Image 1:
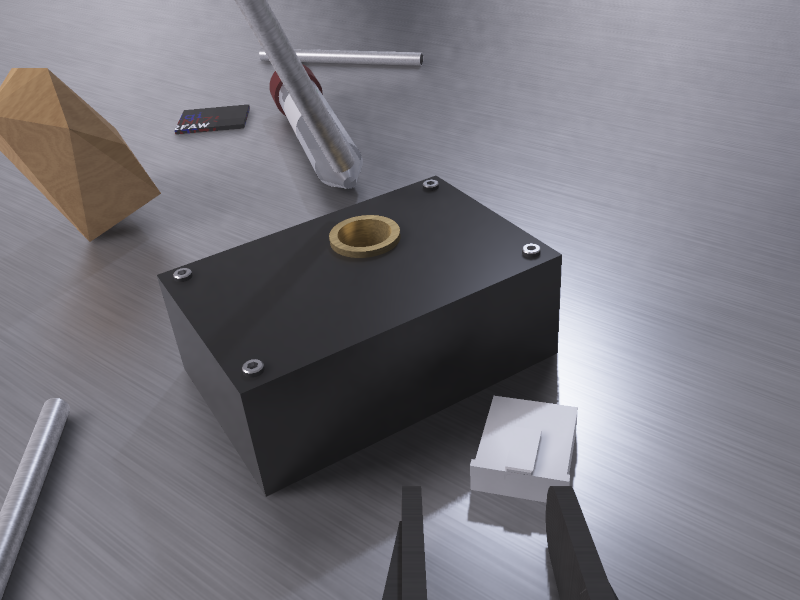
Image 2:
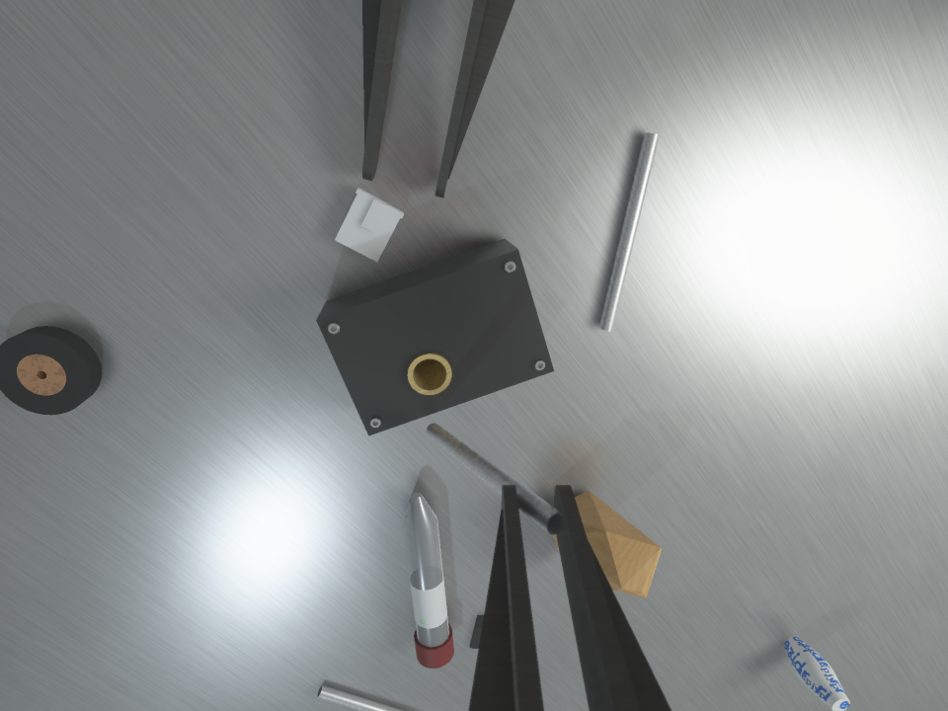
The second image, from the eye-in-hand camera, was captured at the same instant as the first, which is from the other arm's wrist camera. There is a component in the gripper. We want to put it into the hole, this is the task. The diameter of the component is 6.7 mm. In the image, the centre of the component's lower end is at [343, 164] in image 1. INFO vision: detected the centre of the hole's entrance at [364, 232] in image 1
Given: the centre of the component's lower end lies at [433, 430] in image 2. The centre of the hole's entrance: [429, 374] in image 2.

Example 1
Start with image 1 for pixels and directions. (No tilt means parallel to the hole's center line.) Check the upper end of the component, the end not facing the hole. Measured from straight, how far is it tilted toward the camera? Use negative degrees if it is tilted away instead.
11.1°

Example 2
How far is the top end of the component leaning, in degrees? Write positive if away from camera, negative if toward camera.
-11.1°

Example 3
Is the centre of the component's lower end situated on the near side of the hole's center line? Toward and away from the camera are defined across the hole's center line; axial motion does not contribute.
No

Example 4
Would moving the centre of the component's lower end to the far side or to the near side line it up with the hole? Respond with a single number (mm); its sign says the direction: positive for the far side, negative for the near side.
-21.3

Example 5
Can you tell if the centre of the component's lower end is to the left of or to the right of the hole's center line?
Left

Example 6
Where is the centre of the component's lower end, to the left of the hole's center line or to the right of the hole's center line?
Left
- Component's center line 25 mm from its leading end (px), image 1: [304, 94]
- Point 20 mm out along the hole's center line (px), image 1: [356, 165]
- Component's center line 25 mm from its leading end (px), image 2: [457, 449]
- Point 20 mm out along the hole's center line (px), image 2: [431, 393]
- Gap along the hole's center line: 10.5 mm
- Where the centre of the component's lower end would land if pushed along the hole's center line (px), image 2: [432, 419]
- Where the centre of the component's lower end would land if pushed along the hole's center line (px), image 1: [348, 197]

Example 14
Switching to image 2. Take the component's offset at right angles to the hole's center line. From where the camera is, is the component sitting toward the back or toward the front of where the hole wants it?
back
